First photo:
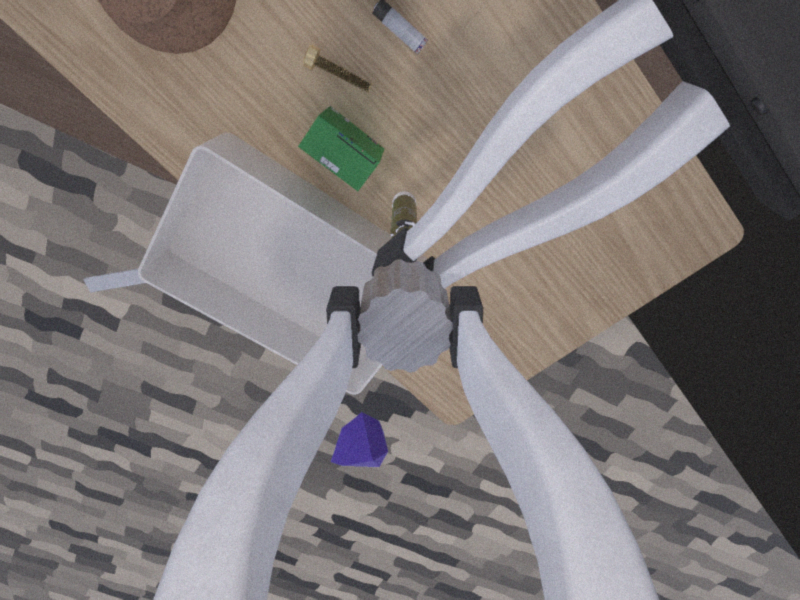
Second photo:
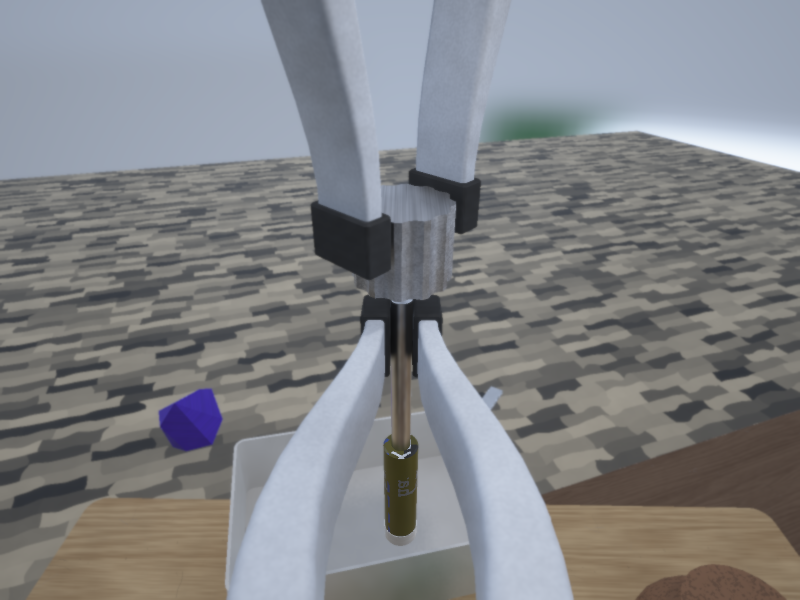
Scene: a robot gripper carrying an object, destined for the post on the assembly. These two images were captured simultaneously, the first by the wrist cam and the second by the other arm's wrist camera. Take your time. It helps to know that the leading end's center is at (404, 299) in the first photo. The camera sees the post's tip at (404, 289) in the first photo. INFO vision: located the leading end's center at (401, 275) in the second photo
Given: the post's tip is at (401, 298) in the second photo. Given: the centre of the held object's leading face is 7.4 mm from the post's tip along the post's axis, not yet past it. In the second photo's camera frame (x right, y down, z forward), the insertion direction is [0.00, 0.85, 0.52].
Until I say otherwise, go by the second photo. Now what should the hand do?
It's lined up and straight, so slide it straight on.
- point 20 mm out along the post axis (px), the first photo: (404, 317)
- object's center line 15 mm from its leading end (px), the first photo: (404, 320)
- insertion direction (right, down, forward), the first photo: [0.01, -0.44, 0.90]
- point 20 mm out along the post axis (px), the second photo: (401, 234)
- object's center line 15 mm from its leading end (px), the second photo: (401, 226)
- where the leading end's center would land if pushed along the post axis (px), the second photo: (401, 298)
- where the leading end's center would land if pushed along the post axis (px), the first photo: (404, 289)
